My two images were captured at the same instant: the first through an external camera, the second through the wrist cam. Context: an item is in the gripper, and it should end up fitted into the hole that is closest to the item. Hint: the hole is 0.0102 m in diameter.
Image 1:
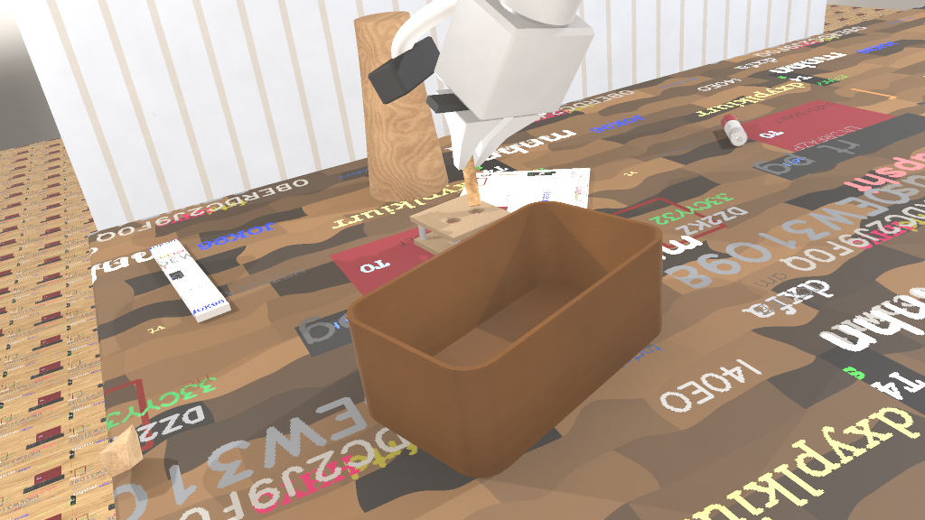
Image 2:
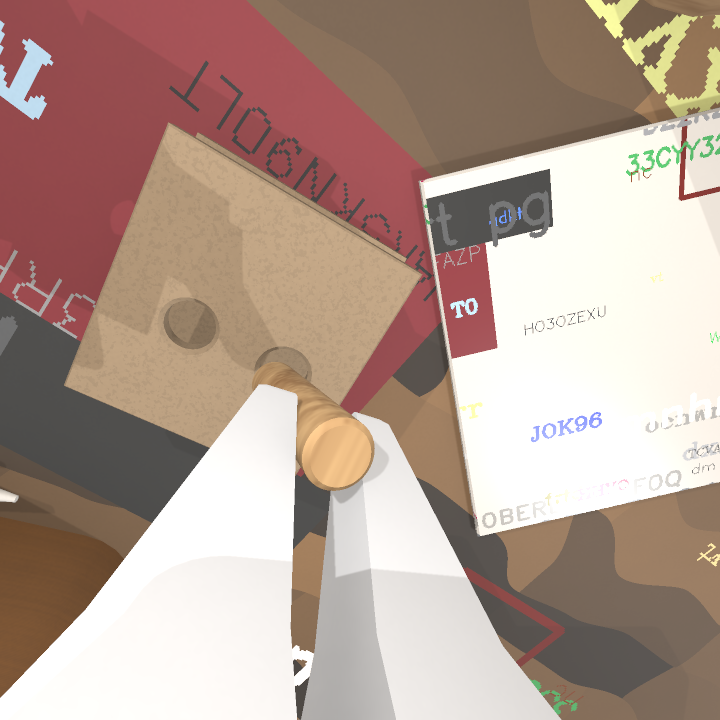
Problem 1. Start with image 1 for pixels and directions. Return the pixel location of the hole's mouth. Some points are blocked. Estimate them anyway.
(476, 210)

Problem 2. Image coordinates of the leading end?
(475, 206)

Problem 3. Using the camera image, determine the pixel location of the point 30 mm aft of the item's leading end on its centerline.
(468, 165)

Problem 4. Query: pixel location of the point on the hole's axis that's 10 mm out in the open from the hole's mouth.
(474, 197)

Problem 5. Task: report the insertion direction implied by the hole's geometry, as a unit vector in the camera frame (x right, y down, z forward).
[0.12, 0.88, 0.46]

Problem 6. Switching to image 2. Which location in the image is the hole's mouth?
(283, 373)

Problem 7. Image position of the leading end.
(274, 383)

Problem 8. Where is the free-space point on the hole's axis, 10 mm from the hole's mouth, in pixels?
(278, 394)

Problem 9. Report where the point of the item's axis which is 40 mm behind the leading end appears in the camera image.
(336, 451)

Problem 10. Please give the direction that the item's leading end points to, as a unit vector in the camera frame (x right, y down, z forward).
[-0.36, -0.16, 0.92]

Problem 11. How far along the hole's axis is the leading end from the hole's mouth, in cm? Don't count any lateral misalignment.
0.42 cm

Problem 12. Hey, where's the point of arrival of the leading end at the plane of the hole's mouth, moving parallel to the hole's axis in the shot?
(276, 374)

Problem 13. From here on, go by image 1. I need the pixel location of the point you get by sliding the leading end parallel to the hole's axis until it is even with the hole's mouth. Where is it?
(475, 211)

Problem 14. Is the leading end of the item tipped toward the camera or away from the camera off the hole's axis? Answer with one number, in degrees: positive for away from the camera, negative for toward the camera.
-21

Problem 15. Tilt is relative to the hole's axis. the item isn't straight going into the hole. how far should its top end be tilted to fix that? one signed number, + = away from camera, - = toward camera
-21°

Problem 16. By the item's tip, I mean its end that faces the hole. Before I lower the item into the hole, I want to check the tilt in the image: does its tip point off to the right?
Yes

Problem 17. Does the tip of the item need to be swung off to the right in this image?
No.

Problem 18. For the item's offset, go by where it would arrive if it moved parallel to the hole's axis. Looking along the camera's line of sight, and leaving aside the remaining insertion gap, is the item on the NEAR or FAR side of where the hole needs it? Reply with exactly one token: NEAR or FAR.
NEAR

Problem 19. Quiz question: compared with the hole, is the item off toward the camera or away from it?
Toward it
